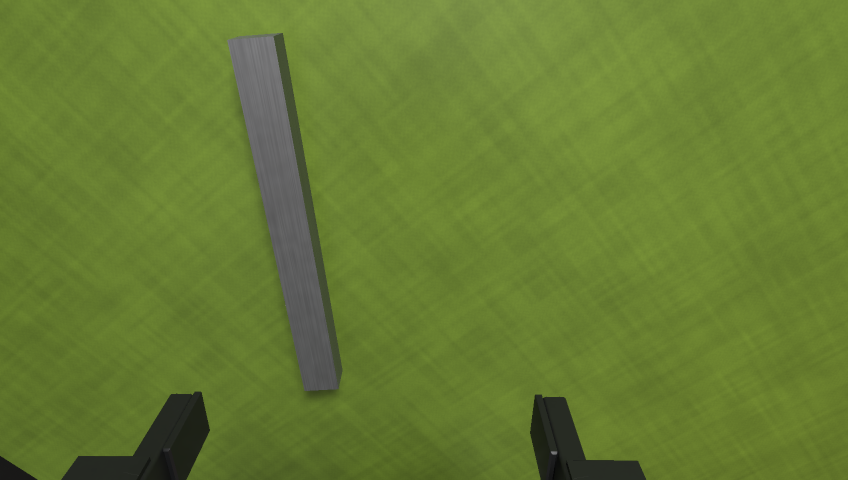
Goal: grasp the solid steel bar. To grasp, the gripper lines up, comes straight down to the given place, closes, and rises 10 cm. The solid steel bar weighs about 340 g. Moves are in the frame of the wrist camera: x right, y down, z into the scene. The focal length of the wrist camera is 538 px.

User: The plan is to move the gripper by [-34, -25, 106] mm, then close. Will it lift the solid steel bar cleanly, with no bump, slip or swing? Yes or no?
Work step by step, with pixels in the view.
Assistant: Open fingertips: [225, 286] and [414, 288]
Their height above the table: 9 mm
Way in: clear.
The fingers overlap it by 5 mm from their tips.
Width at the pads: 19 mm
Once gripped, the pads press on it head-on.
Weight: about 340 g
Center of mass: [295, 234], 26 mm horizontally from the middle of where it's gripped
The pads can hold that.
Answer: Yes

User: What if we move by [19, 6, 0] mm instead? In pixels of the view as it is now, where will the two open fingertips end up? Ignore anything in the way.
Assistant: [277, 433] and [602, 435]

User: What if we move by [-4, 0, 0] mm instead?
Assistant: [192, 410] and [518, 413]

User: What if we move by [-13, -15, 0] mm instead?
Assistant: [160, 355] and [486, 358]

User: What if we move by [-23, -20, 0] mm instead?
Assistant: [120, 339] and [446, 341]
